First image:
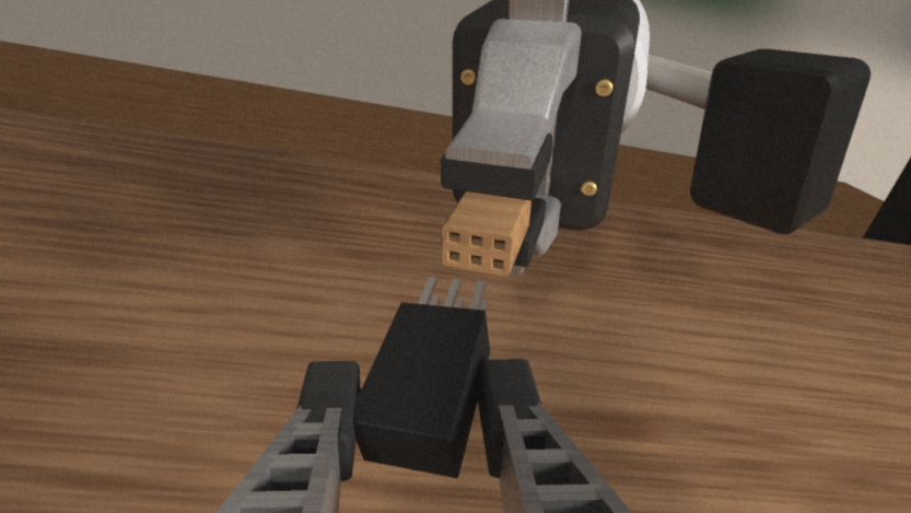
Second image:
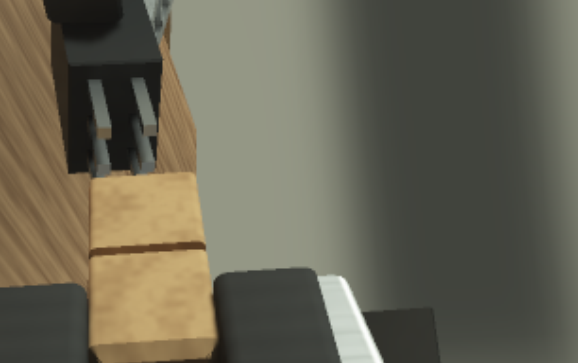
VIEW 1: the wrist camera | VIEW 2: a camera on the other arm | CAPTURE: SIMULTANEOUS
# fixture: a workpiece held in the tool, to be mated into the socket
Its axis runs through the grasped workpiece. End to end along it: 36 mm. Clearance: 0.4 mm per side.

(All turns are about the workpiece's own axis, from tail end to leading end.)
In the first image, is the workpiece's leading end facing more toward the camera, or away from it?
Away

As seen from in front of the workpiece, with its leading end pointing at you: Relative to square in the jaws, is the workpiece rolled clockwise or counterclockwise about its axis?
Clockwise
